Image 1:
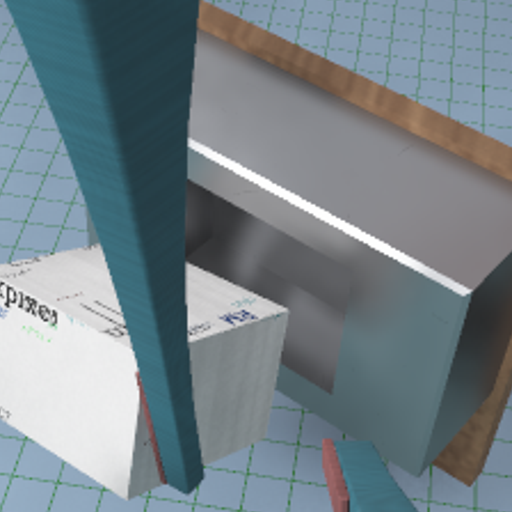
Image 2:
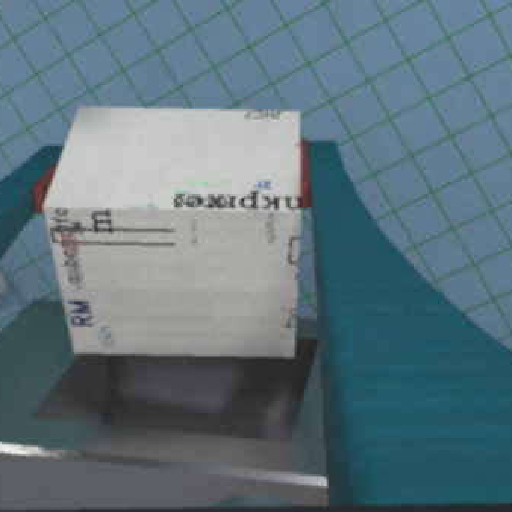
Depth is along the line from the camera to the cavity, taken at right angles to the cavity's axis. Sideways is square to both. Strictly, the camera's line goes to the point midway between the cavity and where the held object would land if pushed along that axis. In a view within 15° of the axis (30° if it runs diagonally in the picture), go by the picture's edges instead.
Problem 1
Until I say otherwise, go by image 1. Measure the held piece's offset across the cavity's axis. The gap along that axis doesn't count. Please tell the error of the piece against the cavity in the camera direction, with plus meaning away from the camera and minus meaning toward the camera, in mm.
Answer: +4.8 mm

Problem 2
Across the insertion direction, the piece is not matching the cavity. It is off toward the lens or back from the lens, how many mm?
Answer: Back from the lens, 4.8 mm.

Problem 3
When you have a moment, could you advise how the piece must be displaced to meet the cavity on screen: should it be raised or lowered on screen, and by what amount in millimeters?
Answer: Raised, 2.6 mm

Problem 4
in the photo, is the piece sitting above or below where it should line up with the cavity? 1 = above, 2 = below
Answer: 2

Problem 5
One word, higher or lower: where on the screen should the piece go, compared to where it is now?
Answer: higher

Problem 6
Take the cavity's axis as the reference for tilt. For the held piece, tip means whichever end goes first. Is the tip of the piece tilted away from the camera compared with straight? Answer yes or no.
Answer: yes

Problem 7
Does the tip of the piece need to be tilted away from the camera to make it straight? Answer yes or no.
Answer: no

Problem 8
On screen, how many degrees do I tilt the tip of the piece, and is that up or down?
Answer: 16°, up

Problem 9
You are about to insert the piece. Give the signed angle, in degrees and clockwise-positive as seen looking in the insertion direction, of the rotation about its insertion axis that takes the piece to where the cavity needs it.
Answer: +10°
